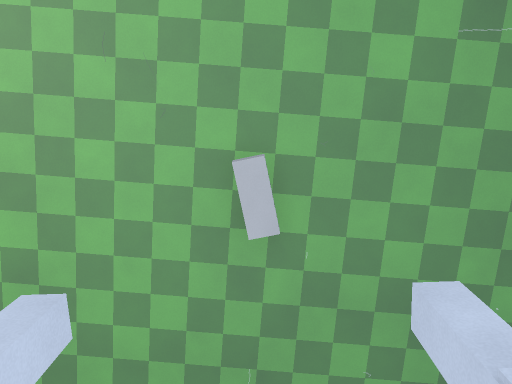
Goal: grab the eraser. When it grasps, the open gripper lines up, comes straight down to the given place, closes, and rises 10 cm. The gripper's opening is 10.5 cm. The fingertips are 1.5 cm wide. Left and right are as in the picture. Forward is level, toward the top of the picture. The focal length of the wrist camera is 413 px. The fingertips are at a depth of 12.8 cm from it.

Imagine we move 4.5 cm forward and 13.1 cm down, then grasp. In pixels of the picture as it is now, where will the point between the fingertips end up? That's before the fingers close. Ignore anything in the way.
[251, 135]

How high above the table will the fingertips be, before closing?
0.8 cm

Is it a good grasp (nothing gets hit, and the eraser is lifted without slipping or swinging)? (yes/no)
no

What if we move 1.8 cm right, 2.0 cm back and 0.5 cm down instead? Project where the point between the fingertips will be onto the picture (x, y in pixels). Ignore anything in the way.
[296, 359]

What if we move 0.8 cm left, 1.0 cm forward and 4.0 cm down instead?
[223, 238]

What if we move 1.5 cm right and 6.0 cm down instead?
[280, 245]
